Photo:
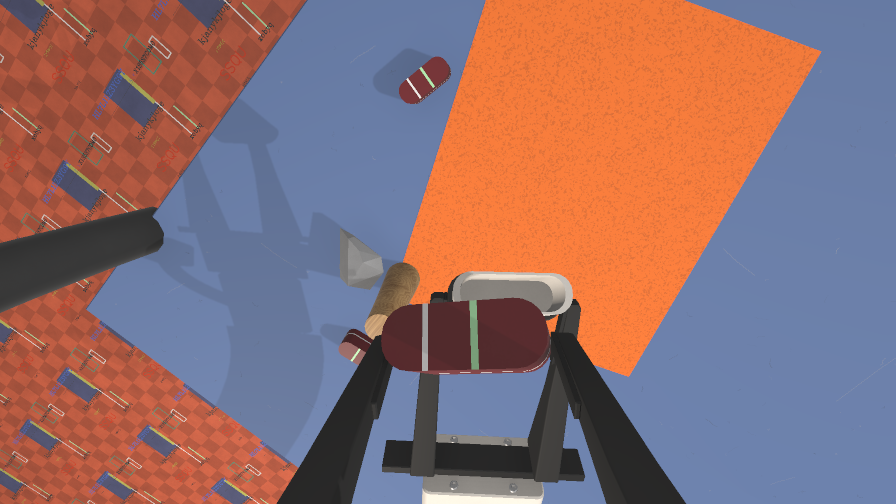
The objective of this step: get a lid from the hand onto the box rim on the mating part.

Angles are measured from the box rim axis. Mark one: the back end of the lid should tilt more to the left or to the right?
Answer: right
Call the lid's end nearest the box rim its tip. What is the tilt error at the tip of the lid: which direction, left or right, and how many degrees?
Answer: Right, 15°
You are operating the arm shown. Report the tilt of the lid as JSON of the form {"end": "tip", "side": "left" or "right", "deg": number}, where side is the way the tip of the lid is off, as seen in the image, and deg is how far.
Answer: {"end": "tip", "side": "right", "deg": 15}
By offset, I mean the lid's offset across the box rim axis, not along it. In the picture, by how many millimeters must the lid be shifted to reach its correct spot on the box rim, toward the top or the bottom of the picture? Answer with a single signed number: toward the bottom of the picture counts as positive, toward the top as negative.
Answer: -20 mm
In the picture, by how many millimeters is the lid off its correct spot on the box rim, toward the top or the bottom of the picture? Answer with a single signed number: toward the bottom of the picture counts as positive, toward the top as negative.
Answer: +20 mm
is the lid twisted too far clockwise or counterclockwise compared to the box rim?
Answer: counterclockwise
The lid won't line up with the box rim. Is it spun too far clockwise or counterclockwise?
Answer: It's spun 3° too far counterclockwise.
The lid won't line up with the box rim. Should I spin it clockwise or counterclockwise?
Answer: Spin it 3° clockwise.
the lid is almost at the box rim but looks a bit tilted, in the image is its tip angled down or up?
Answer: its tip is angled down.
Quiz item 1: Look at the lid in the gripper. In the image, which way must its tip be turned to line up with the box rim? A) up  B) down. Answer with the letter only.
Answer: A
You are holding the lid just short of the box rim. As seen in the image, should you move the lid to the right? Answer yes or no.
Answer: Yes
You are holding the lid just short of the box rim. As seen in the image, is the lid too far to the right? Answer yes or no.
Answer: No
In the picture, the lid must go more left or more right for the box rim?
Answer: More right
